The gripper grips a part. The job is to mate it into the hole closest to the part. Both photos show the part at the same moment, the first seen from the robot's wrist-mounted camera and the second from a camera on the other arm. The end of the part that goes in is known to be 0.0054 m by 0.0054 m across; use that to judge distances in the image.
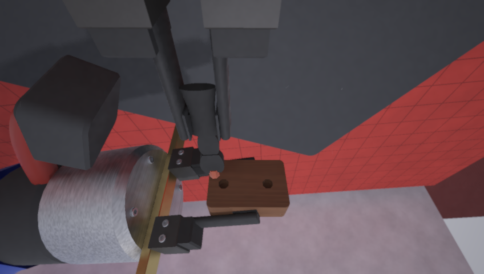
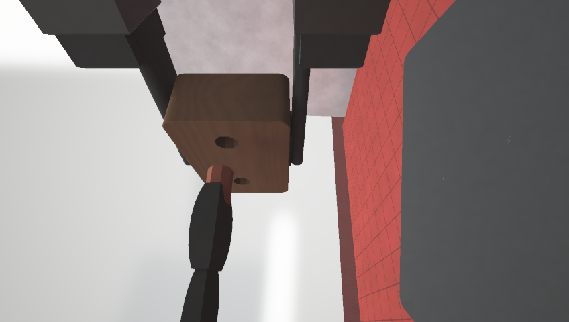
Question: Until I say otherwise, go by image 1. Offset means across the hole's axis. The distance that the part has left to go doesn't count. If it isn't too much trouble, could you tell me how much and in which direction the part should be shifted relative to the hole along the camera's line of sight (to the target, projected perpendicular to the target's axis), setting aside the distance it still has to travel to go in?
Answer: 1.7 mm toward the camera
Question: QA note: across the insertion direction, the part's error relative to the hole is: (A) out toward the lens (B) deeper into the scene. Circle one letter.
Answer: B
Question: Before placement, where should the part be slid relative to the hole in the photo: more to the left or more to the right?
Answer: It should be slid more to the right.
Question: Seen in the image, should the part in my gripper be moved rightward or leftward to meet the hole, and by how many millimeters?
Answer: Rightward, 4.0 mm
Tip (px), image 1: (214, 174)
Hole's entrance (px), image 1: (223, 183)
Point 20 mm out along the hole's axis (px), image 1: (221, 166)
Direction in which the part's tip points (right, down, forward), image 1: [-0.01, 0.63, 0.78]
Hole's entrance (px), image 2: (226, 142)
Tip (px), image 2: (221, 169)
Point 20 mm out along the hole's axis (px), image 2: (216, 216)
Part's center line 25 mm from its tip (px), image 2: (204, 291)
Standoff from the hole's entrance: 0.0102 m
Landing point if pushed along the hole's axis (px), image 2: (226, 133)
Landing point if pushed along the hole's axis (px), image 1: (216, 182)
